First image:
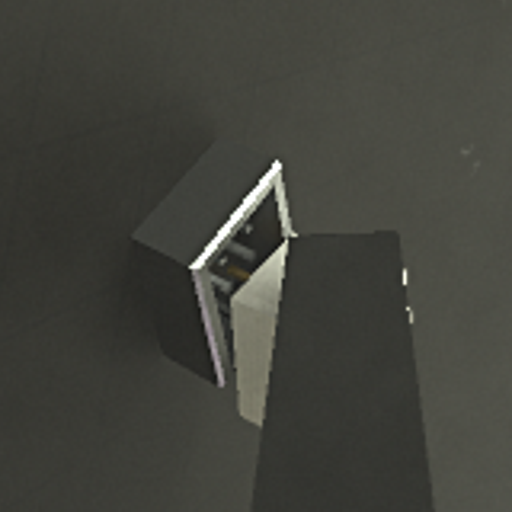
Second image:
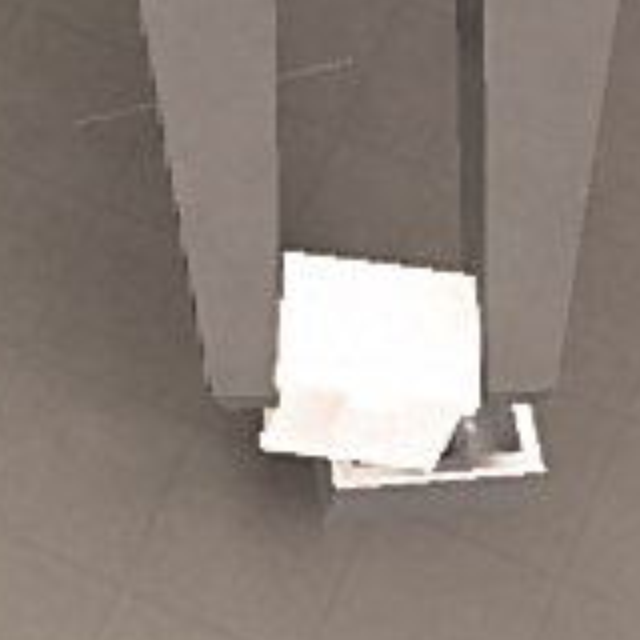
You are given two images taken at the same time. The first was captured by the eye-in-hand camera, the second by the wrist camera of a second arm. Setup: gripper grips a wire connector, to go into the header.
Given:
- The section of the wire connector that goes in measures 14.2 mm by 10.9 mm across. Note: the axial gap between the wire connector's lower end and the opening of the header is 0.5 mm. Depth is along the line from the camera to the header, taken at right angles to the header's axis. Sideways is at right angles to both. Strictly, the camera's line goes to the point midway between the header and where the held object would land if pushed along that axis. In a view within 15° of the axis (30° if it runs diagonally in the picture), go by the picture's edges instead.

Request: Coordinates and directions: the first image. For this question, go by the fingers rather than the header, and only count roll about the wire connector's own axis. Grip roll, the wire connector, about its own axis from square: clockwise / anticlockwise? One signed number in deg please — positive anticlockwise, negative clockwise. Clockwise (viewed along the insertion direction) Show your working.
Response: Across its leading end, its midline runs from (232, 356) to (294, 287)
Square in the fingers, that would run from (233, 361) to (294, 282)
So it's rolled about 7° clockwise
Final answer: -7

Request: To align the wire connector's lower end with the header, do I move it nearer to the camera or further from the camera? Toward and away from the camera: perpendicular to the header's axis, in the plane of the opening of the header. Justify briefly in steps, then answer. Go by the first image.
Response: The first image: leading end at (264, 320), header at (252, 273)
The second image: leading end at (348, 401), header at (426, 399)
Let g be the gap along the axis, d the offset away from the first image's camera, and s the offset downward in the first image
s ≈ 3.3 mm
In the first image it looks 3.1 mm out along the axis: 0.89 g + 0.46 d - 0.01 s = 3.1
In the second image it looks -2.5 mm out along the axis: 0.45 g - 0.75 d + 0.48 s = -2.5
Solving: g = 0.5 mm, d = 5.8 mm
Final answer: nearer

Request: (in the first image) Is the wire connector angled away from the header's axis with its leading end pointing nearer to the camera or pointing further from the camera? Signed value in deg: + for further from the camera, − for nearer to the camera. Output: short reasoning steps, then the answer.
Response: If it were straight, the wire connector would be seen about 64° from end-on
It's seen about 62° from end-on
Its rear end leans 64 - 62 = 2° nearer to the camera, so its leading end points further from the camera
Final answer: 2

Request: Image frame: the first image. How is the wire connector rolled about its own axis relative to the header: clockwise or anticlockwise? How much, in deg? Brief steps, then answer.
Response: Across its leading end, its midline runs from (232, 356) to (294, 287)
Matched to the header, that would run from (234, 364) to (293, 279)
So it's rolled about 12° clockwise
Final answer: 12 degrees clockwise

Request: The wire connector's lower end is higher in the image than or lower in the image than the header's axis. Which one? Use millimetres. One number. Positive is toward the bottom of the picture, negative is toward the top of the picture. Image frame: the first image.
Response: 3.3

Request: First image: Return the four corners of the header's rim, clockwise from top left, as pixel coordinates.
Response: (274, 184), (291, 278), (230, 365), (208, 268)

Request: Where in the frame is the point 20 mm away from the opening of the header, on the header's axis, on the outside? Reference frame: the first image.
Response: (424, 359)

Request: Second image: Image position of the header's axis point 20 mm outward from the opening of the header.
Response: (467, 289)

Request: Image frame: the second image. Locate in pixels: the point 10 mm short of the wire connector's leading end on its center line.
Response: (370, 350)

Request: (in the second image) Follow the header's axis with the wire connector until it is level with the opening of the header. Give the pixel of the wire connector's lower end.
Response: (348, 404)

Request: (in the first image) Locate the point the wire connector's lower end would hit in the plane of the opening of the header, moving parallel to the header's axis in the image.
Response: (261, 318)
